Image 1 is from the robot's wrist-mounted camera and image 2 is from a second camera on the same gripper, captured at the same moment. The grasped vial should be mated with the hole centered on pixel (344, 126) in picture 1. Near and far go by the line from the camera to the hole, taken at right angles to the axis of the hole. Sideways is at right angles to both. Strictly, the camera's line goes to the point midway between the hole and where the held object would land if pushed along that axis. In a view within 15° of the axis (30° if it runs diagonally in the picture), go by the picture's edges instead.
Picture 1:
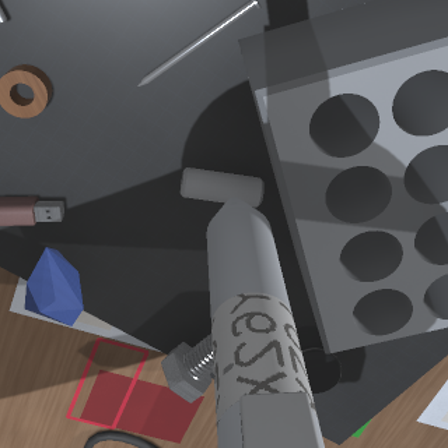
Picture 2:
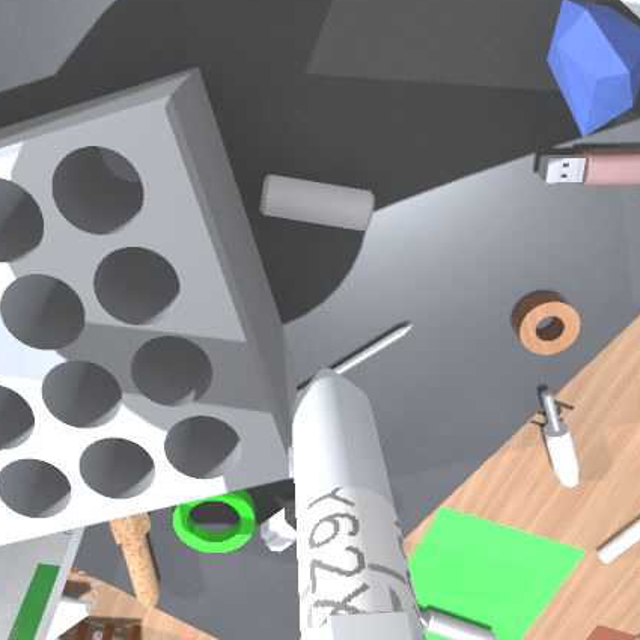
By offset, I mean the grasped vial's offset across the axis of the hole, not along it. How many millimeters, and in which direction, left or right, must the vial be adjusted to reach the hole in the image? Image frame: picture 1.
41.7 mm, right

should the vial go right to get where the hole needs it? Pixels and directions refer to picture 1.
yes

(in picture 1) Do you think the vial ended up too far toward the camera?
No
